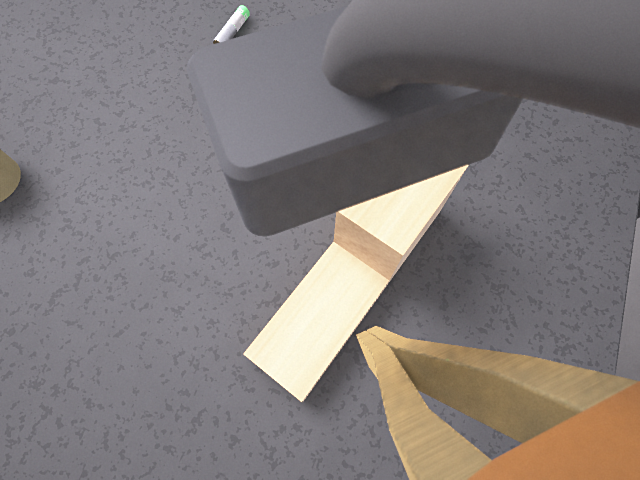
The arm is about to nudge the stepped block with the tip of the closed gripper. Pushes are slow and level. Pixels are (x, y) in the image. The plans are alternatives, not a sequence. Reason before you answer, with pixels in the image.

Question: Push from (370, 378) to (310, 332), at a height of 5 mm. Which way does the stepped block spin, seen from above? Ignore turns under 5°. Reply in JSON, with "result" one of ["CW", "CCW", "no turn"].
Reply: Center of mass: (375, 237)
Looking along the push, its line passes 68 mm left of the center of mass.
Pushing on the left turns it clockwise.
Answer: {"result": "CW"}

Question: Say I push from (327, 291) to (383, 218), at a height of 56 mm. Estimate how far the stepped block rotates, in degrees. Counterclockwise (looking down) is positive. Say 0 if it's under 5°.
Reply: Center of mass: (375, 237)
Looking along the push, its line passes 1 mm right of the center of mass.
That leaves almost no lever to turn it.
Answer: 0

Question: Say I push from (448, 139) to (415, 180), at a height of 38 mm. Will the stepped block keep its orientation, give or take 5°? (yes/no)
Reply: Center of mass: (375, 237)
Looking along the push, its line passes 1 mm right of the center of mass.
That leaves almost no lever to turn it.
Answer: yes
